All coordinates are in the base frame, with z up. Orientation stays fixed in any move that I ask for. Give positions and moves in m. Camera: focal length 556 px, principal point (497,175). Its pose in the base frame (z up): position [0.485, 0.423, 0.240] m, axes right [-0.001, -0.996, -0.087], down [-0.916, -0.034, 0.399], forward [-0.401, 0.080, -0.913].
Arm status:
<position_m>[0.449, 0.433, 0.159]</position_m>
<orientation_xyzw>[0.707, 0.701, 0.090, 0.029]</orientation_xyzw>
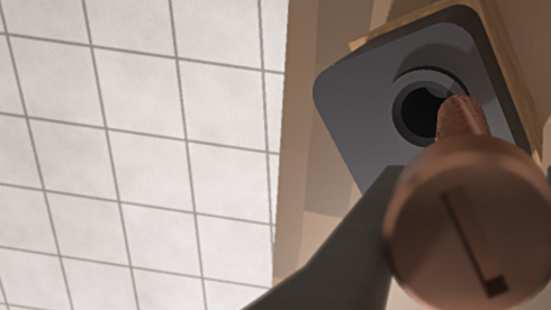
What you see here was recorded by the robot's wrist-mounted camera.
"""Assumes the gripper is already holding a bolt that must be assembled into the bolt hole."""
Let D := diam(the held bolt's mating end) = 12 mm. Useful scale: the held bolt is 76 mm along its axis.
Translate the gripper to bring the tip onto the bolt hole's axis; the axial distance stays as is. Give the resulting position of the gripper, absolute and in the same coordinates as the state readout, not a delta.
[0.449, 0.442, 0.160]
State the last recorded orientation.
[0.707, 0.701, 0.090, 0.029]
